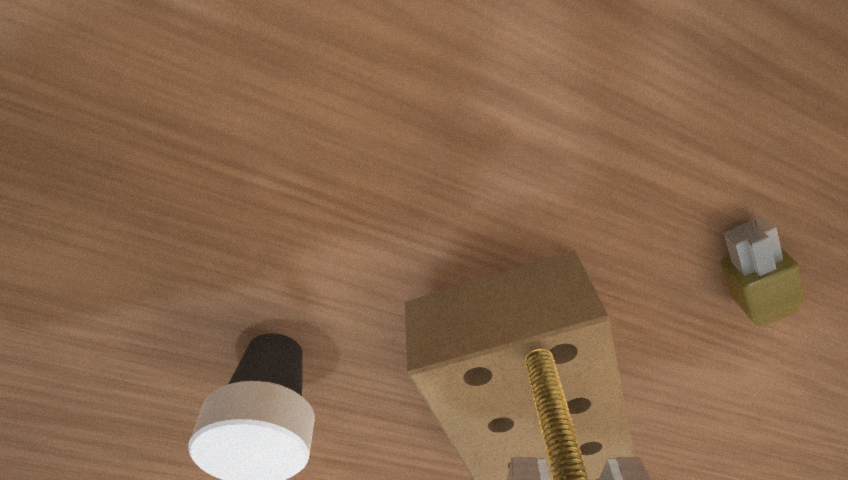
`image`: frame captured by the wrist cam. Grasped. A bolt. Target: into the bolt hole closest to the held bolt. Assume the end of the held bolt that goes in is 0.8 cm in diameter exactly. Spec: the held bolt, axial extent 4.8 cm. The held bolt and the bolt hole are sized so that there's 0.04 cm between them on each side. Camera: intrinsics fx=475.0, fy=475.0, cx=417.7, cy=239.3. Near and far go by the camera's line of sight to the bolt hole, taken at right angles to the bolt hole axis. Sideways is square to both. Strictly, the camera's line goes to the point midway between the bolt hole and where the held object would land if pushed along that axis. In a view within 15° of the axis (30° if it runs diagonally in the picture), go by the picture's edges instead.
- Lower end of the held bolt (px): (538, 356)
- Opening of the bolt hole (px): (562, 353)
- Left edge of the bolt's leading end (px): (525, 360)
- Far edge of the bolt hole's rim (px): (565, 362)
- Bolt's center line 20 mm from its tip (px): (555, 420)
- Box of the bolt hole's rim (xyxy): [547, 343, 577, 363]
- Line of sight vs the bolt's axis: 51 deg
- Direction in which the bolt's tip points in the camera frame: [0.00, -0.59, 0.81]
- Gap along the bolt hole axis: 2.2 mm
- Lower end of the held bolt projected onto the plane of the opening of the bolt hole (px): (536, 350)
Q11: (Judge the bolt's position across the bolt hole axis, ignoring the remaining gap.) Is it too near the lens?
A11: Yes
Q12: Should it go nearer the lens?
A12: No
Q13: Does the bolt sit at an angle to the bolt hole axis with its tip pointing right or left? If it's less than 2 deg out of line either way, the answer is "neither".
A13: Right
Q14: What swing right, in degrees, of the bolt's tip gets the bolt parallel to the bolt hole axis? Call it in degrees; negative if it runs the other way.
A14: -2
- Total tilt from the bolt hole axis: 3 deg
